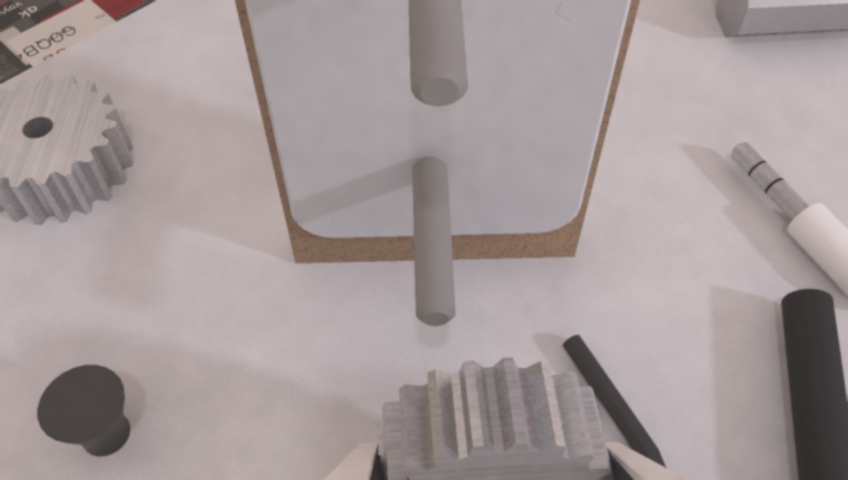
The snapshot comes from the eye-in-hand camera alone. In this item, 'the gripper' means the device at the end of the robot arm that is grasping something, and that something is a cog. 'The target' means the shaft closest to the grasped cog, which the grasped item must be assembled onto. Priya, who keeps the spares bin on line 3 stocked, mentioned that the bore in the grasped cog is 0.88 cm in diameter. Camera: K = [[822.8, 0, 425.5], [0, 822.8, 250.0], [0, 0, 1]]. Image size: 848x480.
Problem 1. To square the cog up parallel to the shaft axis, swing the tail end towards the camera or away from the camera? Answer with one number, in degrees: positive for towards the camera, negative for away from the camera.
-6

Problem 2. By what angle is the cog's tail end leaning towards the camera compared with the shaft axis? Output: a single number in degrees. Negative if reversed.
6

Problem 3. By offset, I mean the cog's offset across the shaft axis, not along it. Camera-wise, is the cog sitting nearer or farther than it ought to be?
farther

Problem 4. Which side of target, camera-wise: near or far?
Far.

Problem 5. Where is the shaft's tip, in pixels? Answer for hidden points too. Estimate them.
(435, 319)

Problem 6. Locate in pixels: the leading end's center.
(487, 419)

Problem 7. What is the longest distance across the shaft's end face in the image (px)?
27

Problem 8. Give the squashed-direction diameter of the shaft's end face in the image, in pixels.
14

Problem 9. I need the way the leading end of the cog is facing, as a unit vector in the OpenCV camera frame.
[-0.06, -0.75, 0.66]

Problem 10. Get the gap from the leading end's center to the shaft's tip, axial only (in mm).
18.3

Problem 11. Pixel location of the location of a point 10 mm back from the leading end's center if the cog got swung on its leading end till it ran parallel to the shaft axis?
(490, 466)

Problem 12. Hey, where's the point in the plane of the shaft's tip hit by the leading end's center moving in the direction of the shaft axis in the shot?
(481, 341)

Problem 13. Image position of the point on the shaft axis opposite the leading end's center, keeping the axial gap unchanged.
(439, 400)

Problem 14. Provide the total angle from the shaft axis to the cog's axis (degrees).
6
